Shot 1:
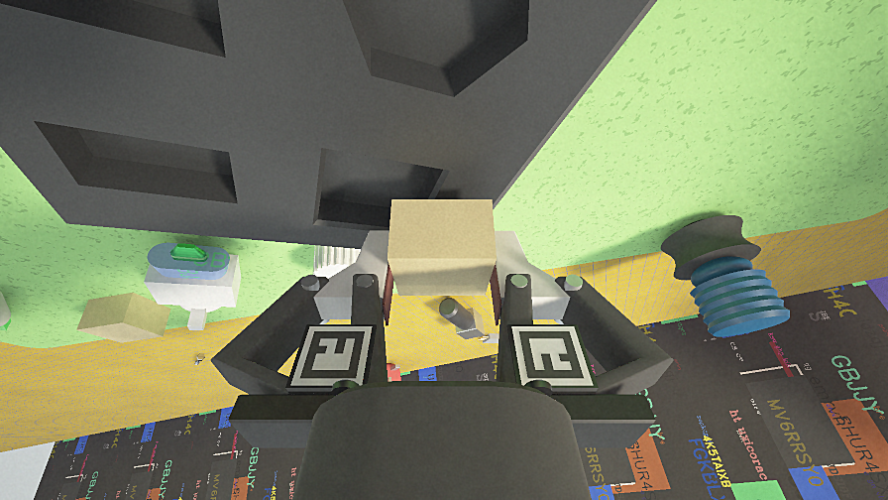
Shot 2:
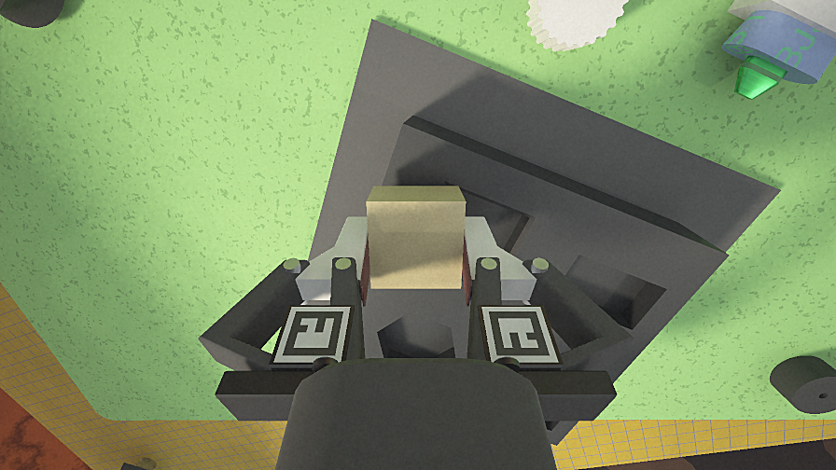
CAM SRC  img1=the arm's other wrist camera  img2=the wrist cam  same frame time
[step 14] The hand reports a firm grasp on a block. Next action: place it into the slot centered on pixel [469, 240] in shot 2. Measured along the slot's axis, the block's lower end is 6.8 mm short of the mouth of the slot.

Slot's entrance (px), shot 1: x=376, y=199
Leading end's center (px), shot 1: x=441, y=225
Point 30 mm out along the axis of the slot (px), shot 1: x=378, y=282
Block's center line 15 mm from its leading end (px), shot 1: x=441, y=264
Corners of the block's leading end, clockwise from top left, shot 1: x=391, y=199, x=492, y=199, x=482, y=245, x=401, y=245
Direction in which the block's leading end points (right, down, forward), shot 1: [0.00, -0.89, 0.45]
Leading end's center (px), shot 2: x=416, y=225
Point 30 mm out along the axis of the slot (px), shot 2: x=473, y=280
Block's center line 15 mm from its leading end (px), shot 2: x=416, y=241
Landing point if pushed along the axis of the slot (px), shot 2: x=417, y=219
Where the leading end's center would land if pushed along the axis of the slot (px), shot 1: x=439, y=209

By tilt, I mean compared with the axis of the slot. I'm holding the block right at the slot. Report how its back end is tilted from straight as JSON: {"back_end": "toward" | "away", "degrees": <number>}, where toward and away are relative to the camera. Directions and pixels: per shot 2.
{"back_end": "toward", "degrees": 3}

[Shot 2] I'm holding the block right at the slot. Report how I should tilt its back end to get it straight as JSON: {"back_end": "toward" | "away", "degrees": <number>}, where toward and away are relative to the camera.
{"back_end": "away", "degrees": 3}

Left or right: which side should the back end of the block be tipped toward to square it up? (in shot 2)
Left

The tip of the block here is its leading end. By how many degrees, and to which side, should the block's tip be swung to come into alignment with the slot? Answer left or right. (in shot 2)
6 degrees, right

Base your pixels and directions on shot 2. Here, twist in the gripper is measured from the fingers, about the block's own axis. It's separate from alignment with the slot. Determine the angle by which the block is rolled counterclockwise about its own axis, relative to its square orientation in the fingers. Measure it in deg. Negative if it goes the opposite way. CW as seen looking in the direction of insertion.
0

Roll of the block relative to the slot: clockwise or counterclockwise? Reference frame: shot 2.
Counterclockwise

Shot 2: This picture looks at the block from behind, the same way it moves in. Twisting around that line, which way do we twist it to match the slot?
Clockwise.

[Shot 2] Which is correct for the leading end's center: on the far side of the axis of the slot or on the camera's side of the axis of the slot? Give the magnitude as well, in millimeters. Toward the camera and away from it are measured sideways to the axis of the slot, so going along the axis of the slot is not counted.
8 mm to the camera's side

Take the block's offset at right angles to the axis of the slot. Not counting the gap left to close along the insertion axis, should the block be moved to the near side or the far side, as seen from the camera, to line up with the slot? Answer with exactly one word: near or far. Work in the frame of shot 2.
far
